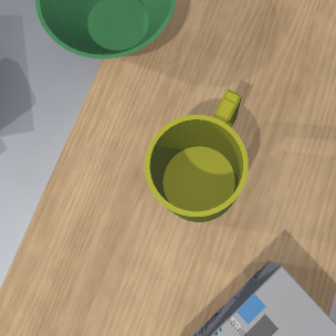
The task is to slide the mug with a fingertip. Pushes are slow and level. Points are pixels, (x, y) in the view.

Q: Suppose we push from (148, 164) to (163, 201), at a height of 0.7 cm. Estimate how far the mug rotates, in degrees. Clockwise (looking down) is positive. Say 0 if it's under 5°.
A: -17
